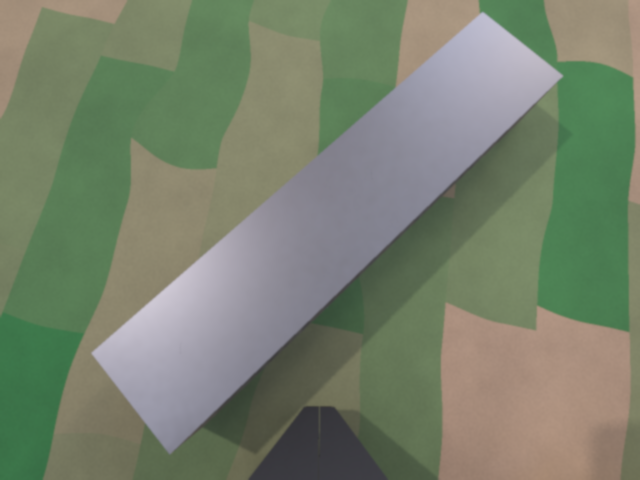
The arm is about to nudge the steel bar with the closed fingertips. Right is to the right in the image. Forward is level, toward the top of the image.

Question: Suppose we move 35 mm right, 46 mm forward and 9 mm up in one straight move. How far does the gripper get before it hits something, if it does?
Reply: All the way
